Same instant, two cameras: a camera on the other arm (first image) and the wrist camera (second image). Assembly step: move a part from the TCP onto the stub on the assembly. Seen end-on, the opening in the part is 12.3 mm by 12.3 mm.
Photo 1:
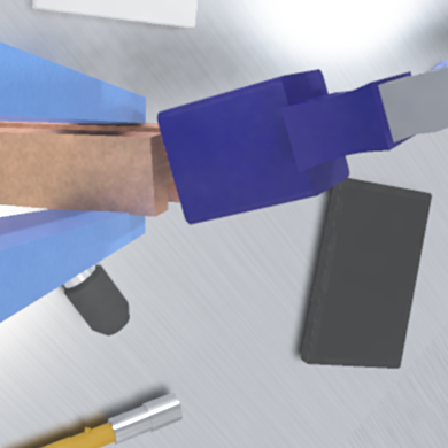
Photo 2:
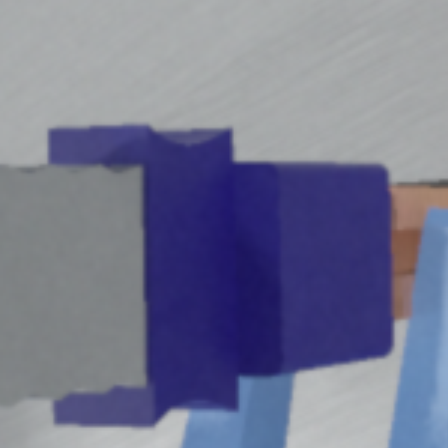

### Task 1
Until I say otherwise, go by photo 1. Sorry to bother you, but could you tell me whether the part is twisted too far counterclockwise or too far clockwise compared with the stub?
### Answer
Clockwise
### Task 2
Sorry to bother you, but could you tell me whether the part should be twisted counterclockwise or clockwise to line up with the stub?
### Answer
Counterclockwise
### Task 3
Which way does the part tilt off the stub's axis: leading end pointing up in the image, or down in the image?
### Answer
Down
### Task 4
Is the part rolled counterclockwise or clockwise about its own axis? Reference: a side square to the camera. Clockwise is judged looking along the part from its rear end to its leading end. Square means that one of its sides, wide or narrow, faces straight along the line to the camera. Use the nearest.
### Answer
Counterclockwise
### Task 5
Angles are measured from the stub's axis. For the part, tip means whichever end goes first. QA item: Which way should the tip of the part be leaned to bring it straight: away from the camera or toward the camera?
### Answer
The tip should be leaned 3° toward the camera.
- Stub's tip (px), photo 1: (172, 168)
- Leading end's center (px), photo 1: (197, 160)
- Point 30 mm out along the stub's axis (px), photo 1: (362, 178)
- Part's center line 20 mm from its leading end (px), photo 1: (318, 128)
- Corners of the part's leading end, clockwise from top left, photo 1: (153, 112), (207, 101), (235, 202), (185, 227)
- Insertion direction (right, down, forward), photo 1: [-0.94, -0.03, 0.35]
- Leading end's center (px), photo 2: (307, 261)
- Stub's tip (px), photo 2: (334, 257)
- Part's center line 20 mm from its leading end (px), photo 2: (187, 269)
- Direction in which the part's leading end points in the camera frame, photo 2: [0.43, 0.02, 0.90]
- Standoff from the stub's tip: 4 mm
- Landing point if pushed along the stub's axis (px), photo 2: (317, 259)
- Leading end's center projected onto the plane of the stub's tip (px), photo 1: (171, 159)
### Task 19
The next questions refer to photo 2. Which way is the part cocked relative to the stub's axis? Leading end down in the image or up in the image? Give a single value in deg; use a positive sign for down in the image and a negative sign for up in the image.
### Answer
0
